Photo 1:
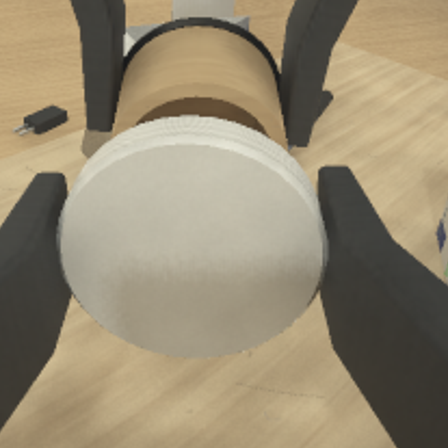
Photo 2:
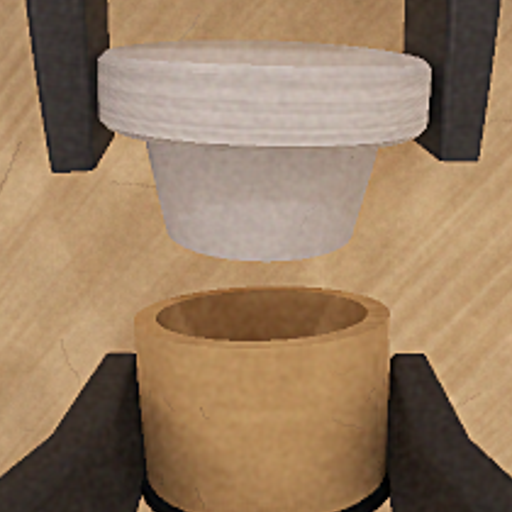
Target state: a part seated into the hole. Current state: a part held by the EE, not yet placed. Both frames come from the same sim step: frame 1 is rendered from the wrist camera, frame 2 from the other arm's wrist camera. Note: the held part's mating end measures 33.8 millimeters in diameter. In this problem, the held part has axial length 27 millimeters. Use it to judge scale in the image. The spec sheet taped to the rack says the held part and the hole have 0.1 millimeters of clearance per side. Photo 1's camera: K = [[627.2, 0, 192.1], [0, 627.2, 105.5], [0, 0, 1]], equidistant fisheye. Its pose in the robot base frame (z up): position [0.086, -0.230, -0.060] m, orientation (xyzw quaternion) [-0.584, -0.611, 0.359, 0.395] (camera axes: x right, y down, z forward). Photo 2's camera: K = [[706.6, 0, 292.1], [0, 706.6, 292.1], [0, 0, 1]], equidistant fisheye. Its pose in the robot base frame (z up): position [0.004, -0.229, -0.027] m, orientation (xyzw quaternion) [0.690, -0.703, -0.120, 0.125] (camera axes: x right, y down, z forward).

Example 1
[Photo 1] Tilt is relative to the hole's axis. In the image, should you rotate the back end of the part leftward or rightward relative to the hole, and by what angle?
Rightward, 3°
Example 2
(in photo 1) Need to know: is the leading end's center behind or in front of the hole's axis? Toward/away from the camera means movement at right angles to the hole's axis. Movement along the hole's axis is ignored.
In front
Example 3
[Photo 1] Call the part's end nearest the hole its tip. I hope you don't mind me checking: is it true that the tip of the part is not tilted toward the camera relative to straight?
Yes
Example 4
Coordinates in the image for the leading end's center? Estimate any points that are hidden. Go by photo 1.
(198, 188)
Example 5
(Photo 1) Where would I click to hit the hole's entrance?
(198, 159)
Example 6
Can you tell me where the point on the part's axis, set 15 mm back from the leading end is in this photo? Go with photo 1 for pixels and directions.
(194, 226)
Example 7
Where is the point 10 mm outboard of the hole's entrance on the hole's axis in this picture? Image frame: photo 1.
(198, 187)
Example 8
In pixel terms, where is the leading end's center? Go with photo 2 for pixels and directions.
(259, 227)
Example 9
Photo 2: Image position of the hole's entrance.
(261, 311)
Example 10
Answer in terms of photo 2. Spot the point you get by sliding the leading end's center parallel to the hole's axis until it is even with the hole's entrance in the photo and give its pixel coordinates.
(262, 316)
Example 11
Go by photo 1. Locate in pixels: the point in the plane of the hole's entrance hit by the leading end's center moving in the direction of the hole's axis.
(198, 147)
